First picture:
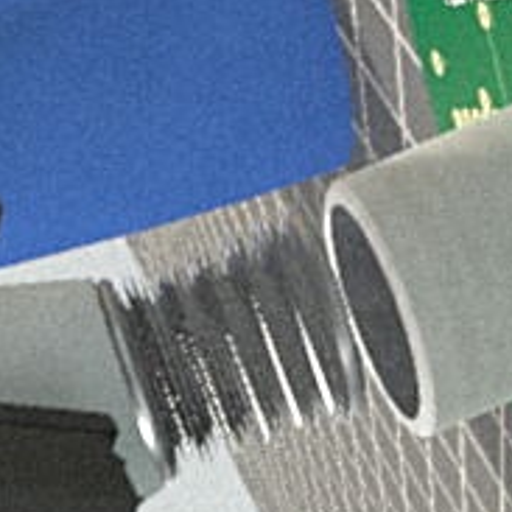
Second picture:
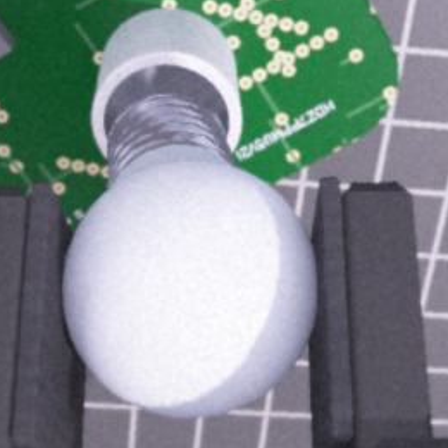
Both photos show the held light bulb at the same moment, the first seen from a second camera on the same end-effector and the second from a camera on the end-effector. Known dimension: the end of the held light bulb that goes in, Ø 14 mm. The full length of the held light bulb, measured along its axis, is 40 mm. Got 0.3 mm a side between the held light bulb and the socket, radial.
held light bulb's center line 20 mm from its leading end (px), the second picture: [182, 236]
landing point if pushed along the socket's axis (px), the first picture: [370, 294]
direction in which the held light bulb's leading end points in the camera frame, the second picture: [-0.15, -0.47, 0.87]
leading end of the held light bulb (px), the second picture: [166, 146]
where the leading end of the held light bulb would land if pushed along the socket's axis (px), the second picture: [167, 136]
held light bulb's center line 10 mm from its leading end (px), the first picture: [187, 363]

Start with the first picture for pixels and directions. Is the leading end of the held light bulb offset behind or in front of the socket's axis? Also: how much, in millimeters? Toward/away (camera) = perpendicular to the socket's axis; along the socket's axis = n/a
in front, 1.2 mm

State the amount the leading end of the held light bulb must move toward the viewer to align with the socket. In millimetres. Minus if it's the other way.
-1.2
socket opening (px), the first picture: [373, 314]
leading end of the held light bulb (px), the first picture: [334, 310]

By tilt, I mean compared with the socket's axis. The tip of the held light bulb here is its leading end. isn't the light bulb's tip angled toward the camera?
yes

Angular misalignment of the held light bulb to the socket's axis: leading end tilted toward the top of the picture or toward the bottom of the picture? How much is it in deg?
down, 3°

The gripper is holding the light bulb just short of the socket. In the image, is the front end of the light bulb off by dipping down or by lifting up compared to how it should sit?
down
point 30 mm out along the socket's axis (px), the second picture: [162, 267]
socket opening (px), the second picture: [166, 123]

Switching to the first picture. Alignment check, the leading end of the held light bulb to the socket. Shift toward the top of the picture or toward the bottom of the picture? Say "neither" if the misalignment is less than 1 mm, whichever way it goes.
down

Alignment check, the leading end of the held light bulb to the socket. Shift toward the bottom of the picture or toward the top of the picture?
down
